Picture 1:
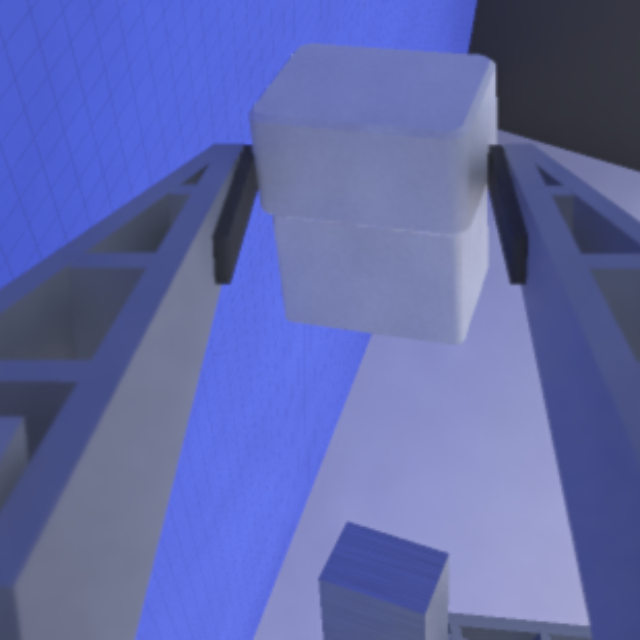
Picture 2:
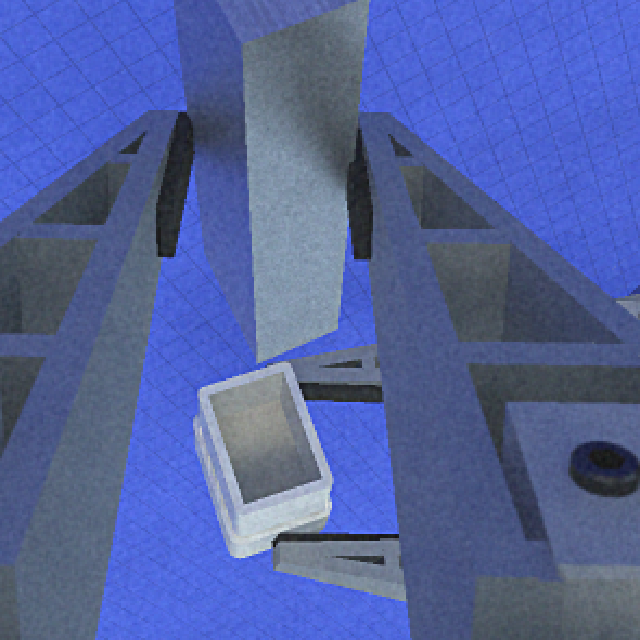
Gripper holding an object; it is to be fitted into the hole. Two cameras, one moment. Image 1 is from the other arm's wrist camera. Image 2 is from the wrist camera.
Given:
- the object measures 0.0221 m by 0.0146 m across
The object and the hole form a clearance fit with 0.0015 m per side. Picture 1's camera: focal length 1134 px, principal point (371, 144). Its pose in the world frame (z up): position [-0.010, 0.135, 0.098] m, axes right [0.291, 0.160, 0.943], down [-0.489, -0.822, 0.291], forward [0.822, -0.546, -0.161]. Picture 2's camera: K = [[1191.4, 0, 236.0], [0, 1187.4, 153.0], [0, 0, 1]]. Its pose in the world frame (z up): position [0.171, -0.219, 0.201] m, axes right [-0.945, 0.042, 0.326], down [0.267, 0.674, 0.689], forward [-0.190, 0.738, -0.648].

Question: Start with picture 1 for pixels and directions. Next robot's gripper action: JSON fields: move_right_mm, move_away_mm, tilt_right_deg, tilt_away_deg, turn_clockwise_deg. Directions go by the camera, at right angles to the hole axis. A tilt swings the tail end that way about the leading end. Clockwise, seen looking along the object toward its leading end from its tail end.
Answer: {"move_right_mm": 4.6, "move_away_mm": -1.4, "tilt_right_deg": 2, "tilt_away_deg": -3, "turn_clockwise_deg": 6}
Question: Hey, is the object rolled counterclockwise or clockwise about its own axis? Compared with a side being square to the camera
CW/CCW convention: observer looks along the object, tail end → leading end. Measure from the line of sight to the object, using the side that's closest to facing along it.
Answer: counterclockwise
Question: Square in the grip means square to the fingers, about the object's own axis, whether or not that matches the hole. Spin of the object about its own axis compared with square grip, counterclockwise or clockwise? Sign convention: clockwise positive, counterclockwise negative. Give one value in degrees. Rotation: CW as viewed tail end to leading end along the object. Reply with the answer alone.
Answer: -26
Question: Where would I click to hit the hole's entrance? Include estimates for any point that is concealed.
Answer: (388, 290)
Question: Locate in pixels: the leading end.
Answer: (384, 566)
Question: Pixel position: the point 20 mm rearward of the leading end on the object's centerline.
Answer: (386, 626)
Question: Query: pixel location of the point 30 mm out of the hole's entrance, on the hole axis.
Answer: (398, 423)
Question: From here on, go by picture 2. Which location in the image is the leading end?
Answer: (269, 291)
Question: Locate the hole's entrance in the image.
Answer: (264, 436)
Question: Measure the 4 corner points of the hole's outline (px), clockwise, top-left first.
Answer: (208, 395), (283, 371), (322, 478), (244, 504)
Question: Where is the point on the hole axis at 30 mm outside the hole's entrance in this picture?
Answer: (269, 391)
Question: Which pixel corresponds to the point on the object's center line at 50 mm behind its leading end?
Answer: (266, 130)
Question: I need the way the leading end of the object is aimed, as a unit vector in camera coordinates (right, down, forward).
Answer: [0.03, 0.53, 0.85]
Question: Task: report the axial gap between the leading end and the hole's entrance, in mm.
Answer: 69 mm
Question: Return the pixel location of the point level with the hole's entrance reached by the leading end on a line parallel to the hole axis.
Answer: (257, 415)
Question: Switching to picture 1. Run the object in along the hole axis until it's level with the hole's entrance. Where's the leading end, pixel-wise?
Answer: (360, 287)
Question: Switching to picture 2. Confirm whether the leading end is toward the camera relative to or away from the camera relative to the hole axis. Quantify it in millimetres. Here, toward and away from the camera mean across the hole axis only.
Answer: away, 4 mm
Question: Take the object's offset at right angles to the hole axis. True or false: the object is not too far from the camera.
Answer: False
